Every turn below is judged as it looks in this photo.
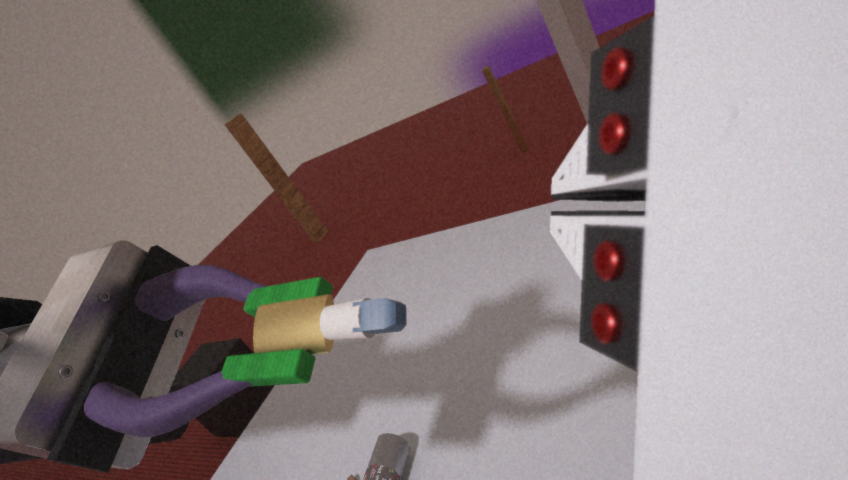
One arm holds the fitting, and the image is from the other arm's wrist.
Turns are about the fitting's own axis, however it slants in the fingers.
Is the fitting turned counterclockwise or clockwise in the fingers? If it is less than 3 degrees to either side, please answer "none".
Counterclockwise
